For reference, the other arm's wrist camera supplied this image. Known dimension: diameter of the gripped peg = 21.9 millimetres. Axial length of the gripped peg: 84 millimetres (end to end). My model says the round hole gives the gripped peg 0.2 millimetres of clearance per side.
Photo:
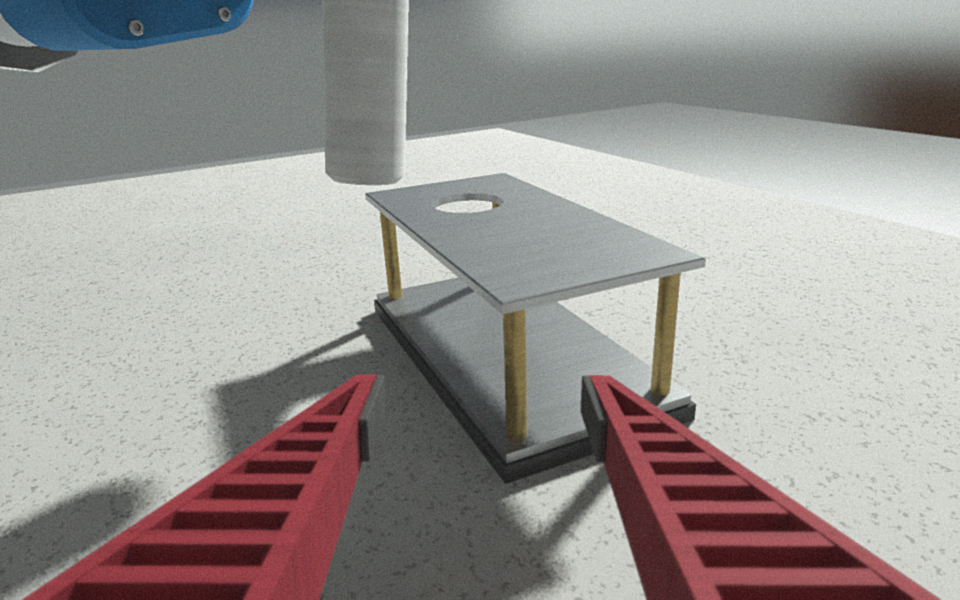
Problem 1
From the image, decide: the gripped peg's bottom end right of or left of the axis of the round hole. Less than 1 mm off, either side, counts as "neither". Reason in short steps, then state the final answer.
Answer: Tip at x=365, y=180, round hole at x=467, y=202
Gap along the axis ≈ 12.3 mm
Pushed straight in, it lands at x=369, y=223
Its miss has a component of 99.0 px left
Scale that way ≈ 3.34 px/mm
Offset = 99.0 / 3.34 = 29.6 mm
Answer: Left

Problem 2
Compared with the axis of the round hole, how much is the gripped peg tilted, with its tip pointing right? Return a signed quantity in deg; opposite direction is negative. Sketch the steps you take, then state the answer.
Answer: Tip at x=365, y=180
30 mm back along its center line: x=365, y=67
If it were straight, that would be at x=352, y=67
The difference has a component of 12.4 px right
At about 3.82 px/mm, that's 12.4 / 3.82 = 3.2 mm
Its top leans asin(3.2 / 30) = 6° that way, so its tip points left
Answer: -6

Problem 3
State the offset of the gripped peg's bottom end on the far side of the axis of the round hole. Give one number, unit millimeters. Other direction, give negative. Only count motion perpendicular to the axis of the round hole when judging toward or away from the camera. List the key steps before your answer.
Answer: Tip at x=365, y=180, round hole at x=467, y=202
Gap along the axis ≈ 12.3 mm
Pushed straight in, it lands at x=369, y=223
Its miss has a component of 13.9 px toward the camera
Scale that way ≈ 0.92 px/mm
Offset = 13.9 / 0.92 = 15.1 mm
Answer: -15.1

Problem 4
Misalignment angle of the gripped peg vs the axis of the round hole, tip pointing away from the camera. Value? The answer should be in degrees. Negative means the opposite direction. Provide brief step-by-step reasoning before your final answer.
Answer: If it were straight, the gripped peg would be seen about 77° from end-on
It's seen about 83° from end-on
Its top leans 83 - 77 = 6° away from the camera, so its tip points toward the camera
Answer: -6
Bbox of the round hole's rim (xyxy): [432, 193, 503, 212]
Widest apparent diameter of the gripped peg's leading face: 64 px
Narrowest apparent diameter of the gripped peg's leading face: 8 px
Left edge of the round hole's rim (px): x=432, y=204
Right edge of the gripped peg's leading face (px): x=397, y=182
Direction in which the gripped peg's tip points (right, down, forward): [-0.06, 0.95, 0.29]
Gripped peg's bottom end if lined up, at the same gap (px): x=465, y=163
